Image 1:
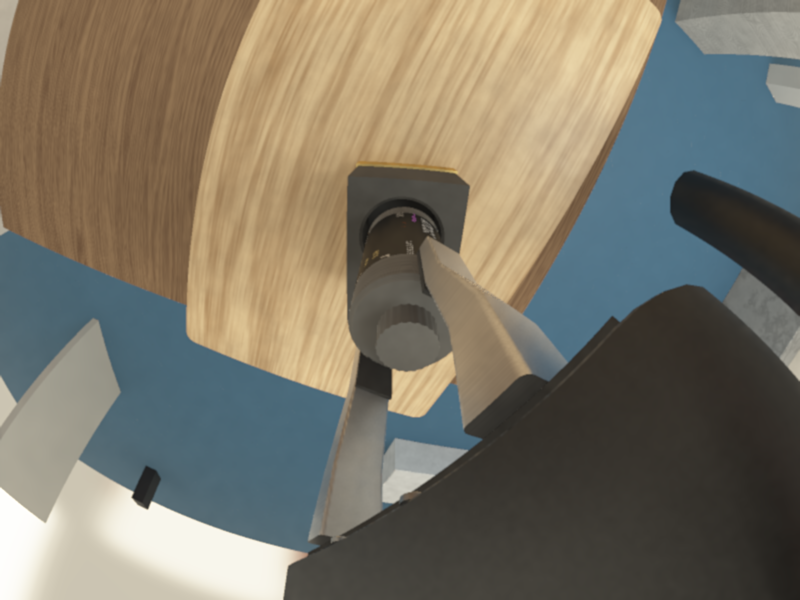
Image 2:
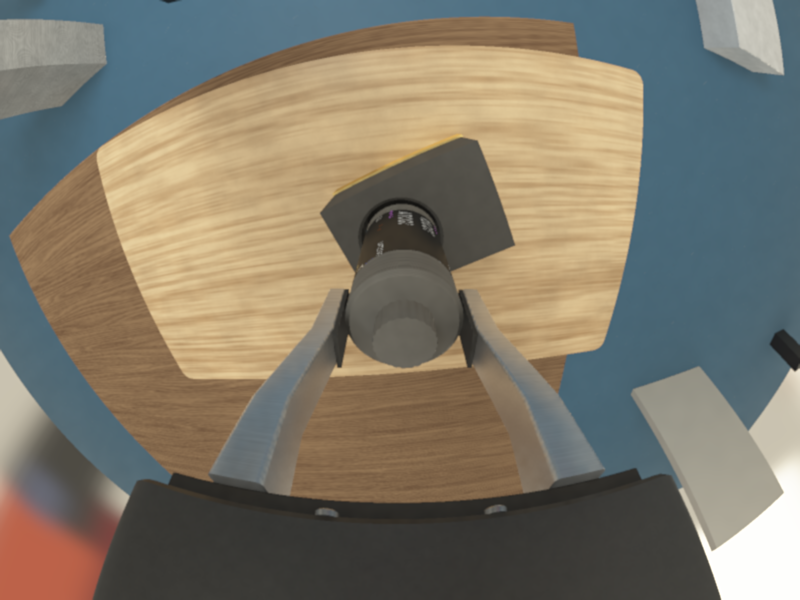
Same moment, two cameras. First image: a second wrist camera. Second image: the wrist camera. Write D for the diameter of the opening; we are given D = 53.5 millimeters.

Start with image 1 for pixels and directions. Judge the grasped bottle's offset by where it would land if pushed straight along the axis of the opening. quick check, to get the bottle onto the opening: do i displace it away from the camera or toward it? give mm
toward the camera, 1 mm
